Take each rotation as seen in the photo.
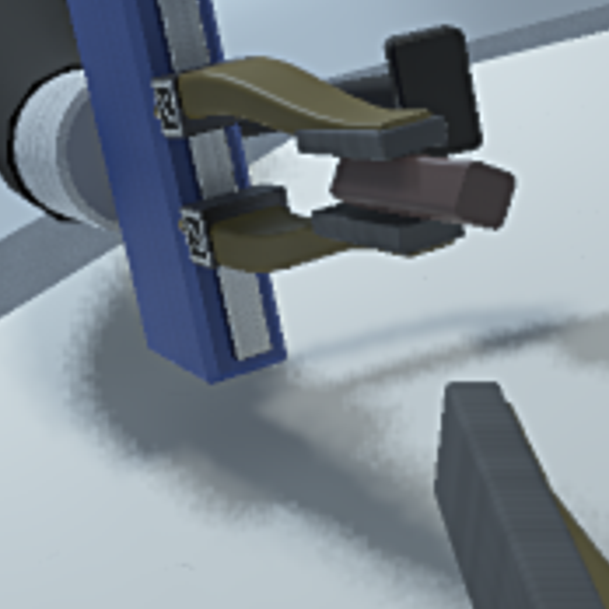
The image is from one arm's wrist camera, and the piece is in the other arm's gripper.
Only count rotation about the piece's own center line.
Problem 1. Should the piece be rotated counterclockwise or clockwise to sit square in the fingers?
counterclockwise
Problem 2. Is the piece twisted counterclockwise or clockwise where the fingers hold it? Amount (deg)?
clockwise, 31°
